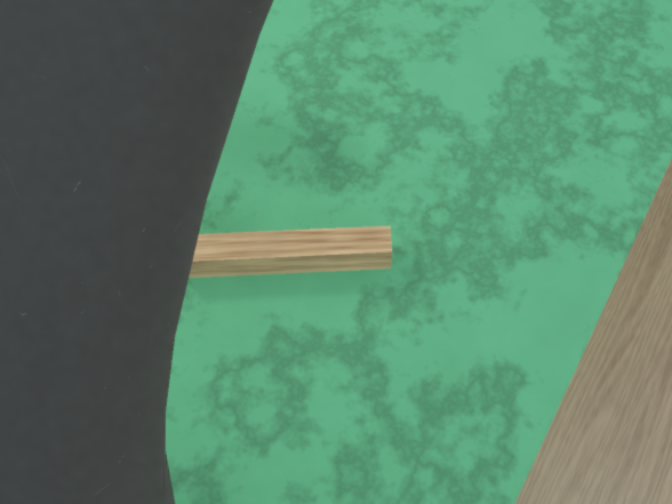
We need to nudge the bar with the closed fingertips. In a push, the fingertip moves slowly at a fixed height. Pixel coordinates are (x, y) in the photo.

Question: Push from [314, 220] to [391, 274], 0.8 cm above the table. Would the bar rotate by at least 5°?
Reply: Yes.
